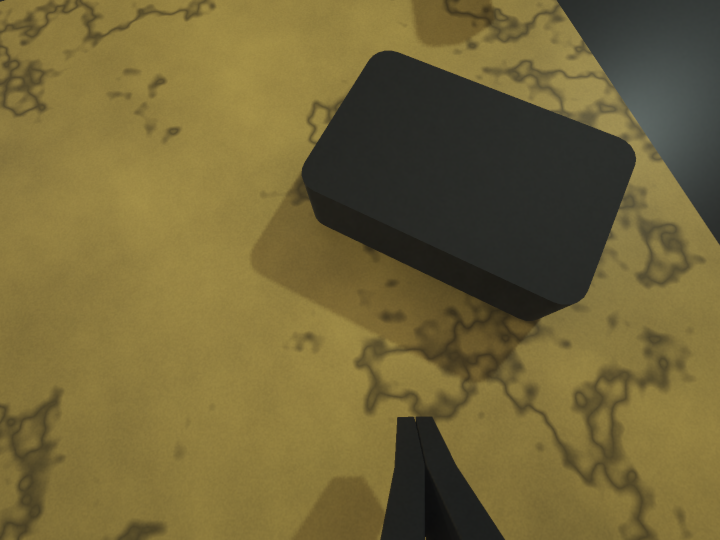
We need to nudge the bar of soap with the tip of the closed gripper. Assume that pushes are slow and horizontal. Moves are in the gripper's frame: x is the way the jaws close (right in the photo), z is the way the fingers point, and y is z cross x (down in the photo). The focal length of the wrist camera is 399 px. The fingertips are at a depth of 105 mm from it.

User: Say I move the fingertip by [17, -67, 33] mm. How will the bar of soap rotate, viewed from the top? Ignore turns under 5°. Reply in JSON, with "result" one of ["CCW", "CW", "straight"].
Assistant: {"result": "straight"}

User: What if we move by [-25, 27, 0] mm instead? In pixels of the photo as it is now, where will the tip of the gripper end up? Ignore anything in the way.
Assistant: [324, 539]

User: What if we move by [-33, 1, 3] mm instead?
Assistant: [291, 448]
